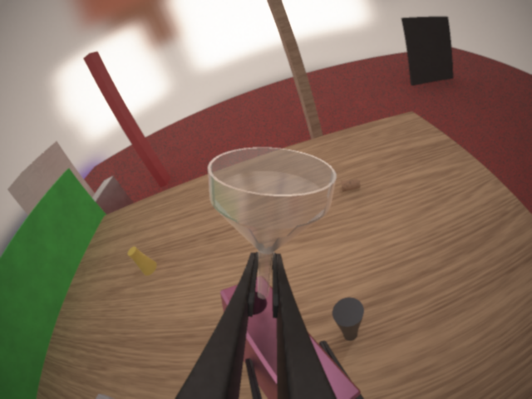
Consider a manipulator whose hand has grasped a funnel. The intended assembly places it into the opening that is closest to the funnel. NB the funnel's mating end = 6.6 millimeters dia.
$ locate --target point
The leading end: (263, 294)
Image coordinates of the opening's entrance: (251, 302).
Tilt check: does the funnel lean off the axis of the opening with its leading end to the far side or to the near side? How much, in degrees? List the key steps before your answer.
Leading end at (263, 294)
50 mm back along its center line: (269, 204)
If it were straight, that would be at (267, 204)
The difference has a component of 0.3 px to the far side
At about 1.45 px/mm, that's 0.3 / 1.45 = 0.2 mm
Its rear end leans asin(0.2 / 50) = 0° that way
So: 0°
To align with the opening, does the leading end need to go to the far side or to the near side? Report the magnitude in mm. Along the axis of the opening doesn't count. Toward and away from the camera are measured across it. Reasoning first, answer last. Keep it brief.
Leading end at (263, 294), opening at (251, 302)
Gap along the axis ≈ 9.6 mm
Pushed straight in, it lands at (262, 305)
Its miss has a component of 2.9 px to the near side
Scale that way ≈ 1.55 px/mm
Offset = 2.9 / 1.55 = 1.9 mm
So: far side, 1.9 mm
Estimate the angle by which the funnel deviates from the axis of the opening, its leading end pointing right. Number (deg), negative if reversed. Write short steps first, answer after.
Leading end at (263, 294)
50 mm back along its center line: (269, 204)
If it were straight, that would be at (267, 204)
The difference has a component of 2.5 px right
At about 2.85 px/mm, that's 2.5 / 2.85 = 0.9 mm
Its rear end leans asin(0.9 / 50) = 1° that way, so its leading end points left
So: -1
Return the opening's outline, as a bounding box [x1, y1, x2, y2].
[236, 291, 267, 315]
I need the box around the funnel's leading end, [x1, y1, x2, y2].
[257, 290, 268, 298]
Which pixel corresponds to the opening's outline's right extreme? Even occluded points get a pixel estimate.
(267, 303)
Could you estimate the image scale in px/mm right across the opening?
2.0
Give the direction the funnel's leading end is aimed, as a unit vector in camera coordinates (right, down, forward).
[-0.06, 0.87, 0.48]
